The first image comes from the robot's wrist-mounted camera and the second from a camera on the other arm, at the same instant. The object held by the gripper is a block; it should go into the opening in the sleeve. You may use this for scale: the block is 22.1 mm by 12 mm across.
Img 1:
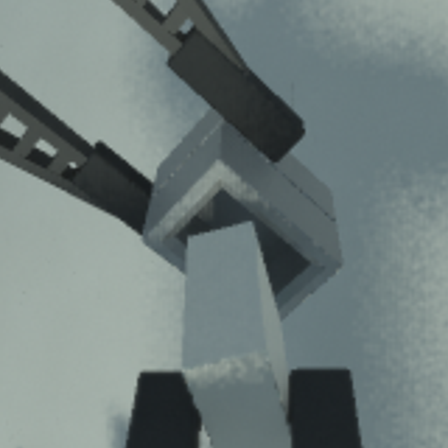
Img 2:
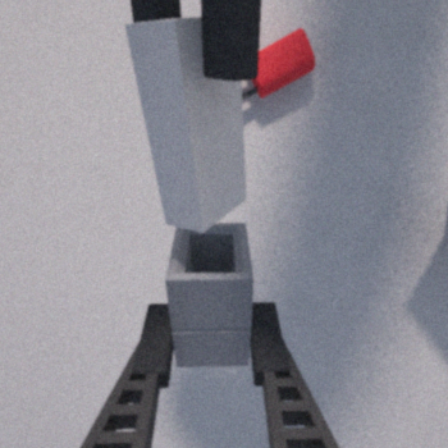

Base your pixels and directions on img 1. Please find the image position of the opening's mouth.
(243, 255)
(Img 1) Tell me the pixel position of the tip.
(236, 281)
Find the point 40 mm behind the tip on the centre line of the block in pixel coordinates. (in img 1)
(244, 415)
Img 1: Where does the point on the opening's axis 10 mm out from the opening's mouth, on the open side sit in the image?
(243, 282)
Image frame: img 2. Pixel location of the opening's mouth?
(210, 247)
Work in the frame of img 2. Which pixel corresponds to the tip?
(208, 212)
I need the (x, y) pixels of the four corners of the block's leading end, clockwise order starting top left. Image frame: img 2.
(166, 224), (212, 194), (246, 200), (203, 233)
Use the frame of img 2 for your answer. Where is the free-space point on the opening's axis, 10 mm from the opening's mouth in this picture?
(209, 215)
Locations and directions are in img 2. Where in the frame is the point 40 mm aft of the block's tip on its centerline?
(185, 26)
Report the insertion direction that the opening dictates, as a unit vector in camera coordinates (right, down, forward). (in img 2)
[-0.01, 0.78, 0.63]
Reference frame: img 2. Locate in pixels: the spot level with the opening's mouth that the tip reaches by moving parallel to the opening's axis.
(209, 250)
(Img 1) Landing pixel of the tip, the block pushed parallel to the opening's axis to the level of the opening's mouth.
(237, 248)
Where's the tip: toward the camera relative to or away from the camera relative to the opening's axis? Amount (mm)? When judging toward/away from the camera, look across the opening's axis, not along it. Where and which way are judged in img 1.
toward, 1.5 mm
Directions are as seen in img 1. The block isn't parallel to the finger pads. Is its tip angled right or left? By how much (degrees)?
left, 3°
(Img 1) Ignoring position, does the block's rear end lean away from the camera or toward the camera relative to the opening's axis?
toward
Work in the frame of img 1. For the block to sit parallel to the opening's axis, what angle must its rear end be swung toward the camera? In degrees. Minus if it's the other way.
-4
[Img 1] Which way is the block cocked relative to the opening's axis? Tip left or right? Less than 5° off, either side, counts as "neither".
neither
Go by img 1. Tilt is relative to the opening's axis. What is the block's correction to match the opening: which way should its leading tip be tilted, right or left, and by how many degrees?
Right, 3 degrees
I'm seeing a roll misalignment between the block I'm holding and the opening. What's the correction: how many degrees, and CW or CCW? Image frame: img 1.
33° CCW
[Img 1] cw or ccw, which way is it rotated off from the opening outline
cw
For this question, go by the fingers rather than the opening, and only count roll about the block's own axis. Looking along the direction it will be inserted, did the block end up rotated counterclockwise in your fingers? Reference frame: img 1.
Yes
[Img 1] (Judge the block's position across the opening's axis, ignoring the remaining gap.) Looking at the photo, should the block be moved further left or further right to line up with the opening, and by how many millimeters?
Further right, 1.4 mm
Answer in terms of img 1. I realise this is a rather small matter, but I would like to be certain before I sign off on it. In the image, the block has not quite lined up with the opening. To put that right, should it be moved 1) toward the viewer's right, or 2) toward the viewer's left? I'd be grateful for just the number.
1
